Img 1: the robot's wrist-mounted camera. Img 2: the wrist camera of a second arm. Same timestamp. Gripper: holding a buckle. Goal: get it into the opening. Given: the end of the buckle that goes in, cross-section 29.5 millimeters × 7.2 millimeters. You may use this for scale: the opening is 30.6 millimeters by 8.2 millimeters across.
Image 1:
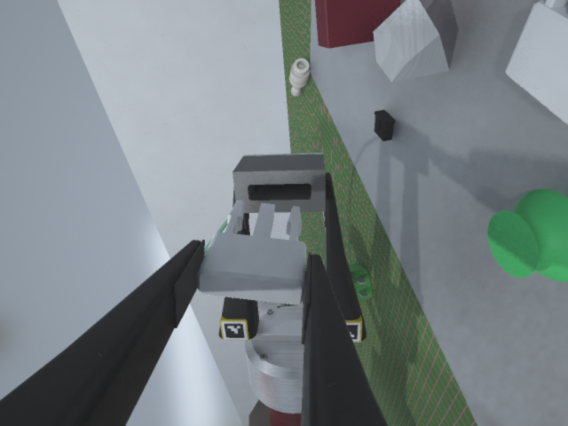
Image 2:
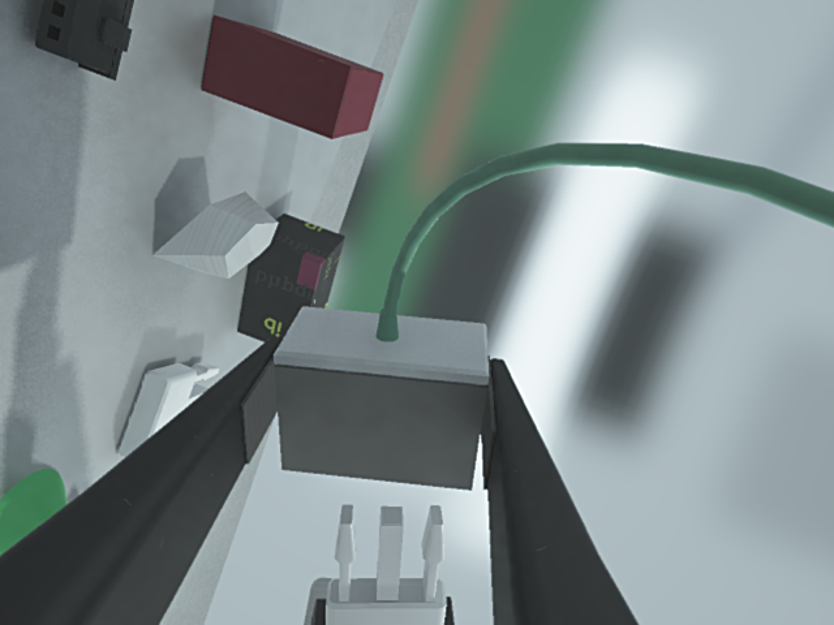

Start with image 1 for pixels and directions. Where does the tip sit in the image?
(267, 210)

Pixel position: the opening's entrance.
(279, 192)

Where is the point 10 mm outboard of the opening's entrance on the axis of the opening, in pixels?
(277, 199)

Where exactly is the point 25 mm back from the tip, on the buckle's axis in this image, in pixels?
(260, 243)

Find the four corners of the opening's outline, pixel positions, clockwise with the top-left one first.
(247, 184), (311, 183), (311, 199), (248, 200)

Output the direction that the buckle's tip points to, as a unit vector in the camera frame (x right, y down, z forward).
[0.07, -0.49, 0.87]

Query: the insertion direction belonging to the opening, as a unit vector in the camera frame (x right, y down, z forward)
[0.07, -0.40, 0.91]

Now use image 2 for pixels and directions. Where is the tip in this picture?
(391, 514)

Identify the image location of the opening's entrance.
(382, 448)

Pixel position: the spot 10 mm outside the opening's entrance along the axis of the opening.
(381, 478)

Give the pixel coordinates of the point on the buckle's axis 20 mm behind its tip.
(388, 570)

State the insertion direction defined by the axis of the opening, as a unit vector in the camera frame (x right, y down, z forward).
[0.06, -0.88, -0.47]

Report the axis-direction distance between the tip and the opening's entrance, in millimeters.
22

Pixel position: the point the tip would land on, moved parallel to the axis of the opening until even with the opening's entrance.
(395, 449)

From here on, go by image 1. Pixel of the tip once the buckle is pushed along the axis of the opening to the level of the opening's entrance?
(272, 192)

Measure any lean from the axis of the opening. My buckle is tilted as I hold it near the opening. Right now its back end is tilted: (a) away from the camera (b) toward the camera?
a

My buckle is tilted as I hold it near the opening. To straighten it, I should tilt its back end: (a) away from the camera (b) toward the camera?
b

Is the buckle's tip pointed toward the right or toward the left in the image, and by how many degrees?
Toward the left, 2°

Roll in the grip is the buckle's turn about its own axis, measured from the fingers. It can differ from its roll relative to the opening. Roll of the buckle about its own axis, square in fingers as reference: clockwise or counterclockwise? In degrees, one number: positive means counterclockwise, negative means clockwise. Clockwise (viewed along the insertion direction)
0

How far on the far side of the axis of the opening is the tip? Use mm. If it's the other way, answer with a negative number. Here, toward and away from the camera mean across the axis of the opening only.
+1

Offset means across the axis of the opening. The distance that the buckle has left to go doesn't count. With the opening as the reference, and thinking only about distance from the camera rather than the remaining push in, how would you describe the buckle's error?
Further from the camera than the target

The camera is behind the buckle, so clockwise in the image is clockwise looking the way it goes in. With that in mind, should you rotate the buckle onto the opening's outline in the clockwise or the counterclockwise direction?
Rotate it in the counterclockwise direction.

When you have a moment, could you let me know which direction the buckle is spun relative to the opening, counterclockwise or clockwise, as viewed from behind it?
Clockwise

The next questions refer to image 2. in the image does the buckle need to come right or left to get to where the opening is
left
